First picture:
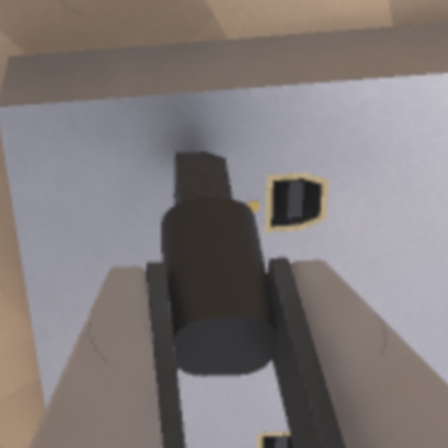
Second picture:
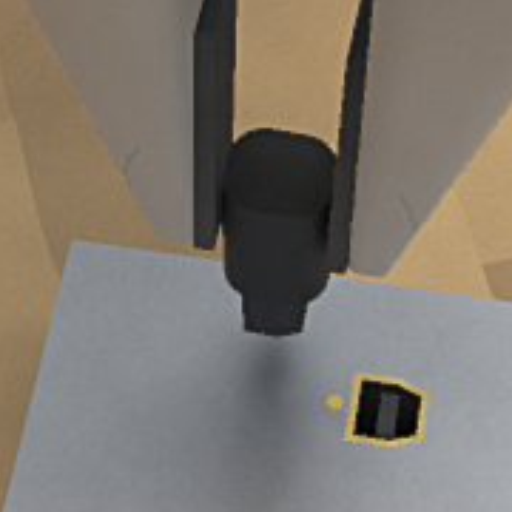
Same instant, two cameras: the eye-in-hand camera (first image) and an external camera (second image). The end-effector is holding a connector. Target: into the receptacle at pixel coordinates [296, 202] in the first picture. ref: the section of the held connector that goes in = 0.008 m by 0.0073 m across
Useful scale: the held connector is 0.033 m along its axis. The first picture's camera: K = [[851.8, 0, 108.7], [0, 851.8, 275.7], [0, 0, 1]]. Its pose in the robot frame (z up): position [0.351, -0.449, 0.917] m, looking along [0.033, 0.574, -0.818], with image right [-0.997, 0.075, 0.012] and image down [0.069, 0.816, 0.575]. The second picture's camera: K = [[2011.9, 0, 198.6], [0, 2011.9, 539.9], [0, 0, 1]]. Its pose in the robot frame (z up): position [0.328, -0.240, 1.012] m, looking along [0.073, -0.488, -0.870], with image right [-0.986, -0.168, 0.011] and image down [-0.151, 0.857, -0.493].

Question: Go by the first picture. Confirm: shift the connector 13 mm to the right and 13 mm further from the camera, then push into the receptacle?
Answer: Not yet. Tilt the connector's rear end 3.2° to the right and 9.3° nearer to the camera, pivoting on its leading end. Twist it 2.5° anticlockwise, as seen from its rear end. Then make that move, and push it straight in.
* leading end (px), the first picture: x=199, y=172
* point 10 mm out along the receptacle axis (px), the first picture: x=309, y=236
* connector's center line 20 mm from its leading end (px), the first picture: x=213, y=269
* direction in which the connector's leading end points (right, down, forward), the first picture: [-0.01, -0.71, 0.71]
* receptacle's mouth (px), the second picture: x=388, y=411
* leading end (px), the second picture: x=277, y=308
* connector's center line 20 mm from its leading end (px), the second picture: x=279, y=231
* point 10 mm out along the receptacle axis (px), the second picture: x=395, y=366
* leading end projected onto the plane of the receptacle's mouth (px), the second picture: x=275, y=333
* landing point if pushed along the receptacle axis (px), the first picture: x=195, y=156
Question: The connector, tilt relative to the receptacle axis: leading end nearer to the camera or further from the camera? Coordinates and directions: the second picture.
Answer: further
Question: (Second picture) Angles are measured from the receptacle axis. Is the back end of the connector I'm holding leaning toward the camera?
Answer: Yes.
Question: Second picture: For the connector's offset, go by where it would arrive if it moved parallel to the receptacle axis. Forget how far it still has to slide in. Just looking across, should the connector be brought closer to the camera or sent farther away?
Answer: closer
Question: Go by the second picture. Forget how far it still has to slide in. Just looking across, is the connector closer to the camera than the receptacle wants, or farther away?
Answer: farther away
